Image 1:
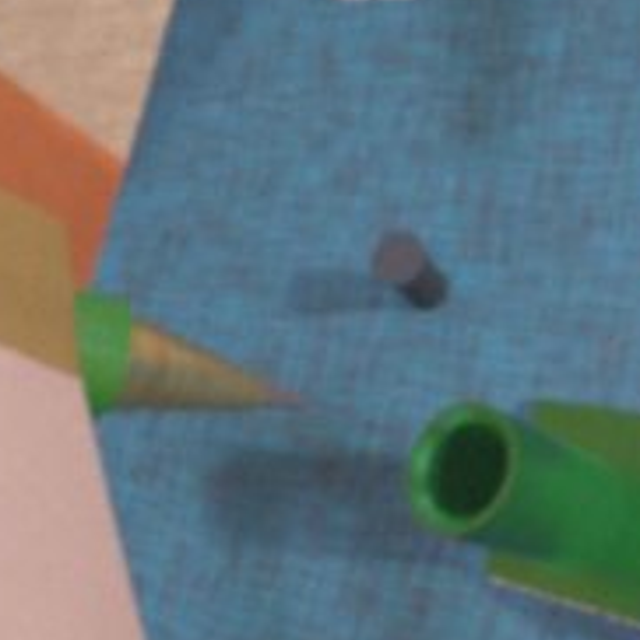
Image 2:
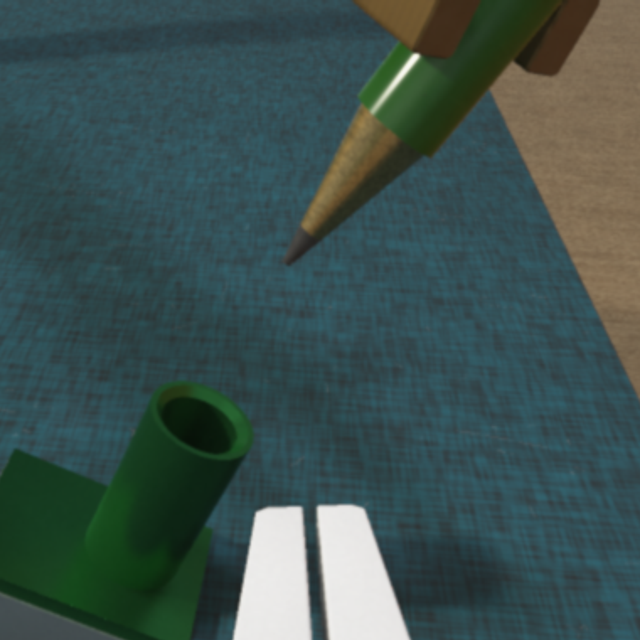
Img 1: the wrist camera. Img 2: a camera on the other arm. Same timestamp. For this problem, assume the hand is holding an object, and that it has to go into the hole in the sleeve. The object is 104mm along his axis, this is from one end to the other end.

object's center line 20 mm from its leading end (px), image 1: [194, 378]
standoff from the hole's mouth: 45.9 mm

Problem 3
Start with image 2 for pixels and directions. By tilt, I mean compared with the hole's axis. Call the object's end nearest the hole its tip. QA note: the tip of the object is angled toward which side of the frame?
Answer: Left

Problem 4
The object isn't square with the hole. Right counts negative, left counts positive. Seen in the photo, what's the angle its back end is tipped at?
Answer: -10°
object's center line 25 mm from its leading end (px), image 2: [362, 167]
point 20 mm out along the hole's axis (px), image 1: [398, 442]
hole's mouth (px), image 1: [459, 466]
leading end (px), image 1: [302, 402]
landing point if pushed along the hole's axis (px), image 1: [460, 466]
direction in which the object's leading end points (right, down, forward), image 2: [-0.59, 0.68, 0.44]
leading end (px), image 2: [285, 263]
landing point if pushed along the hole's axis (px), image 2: [202, 418]
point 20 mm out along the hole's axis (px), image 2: [236, 356]

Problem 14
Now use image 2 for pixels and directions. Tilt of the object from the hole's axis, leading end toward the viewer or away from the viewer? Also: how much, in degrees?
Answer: 9° toward

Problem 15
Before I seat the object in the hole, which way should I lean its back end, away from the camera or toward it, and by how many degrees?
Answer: Toward the camera, by 9 degrees.
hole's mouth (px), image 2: [203, 418]
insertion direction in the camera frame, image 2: [-0.41, 0.70, 0.59]
